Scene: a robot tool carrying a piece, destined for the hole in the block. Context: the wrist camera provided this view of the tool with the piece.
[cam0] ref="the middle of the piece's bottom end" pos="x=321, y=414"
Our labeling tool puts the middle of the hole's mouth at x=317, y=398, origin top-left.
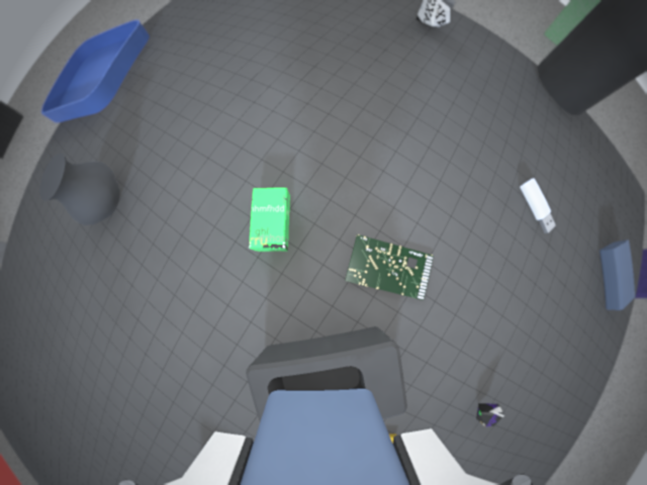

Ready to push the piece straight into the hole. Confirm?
No. Swing the piece's tail end 2° left and 6° closer to the camera, pivoting on its leading end. Roll it 10° counterclockwise, as seen from its tail end. Move the piece 1.7 mm left and 1.4 mm farther from the camera. Then guide it straight in.
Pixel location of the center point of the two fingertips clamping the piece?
x=323, y=462
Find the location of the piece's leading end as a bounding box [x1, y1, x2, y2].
[268, 388, 372, 433]
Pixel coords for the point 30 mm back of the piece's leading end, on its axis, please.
x=323, y=469
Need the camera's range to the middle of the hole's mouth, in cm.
12.3 cm
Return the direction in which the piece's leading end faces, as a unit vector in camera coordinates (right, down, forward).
[-0.04, 0.01, 1.00]
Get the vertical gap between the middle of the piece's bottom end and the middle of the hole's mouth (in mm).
17.5 mm
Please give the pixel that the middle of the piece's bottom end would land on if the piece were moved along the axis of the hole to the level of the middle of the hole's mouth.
x=321, y=395
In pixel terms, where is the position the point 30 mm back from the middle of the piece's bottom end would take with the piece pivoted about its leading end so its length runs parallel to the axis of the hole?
x=319, y=461
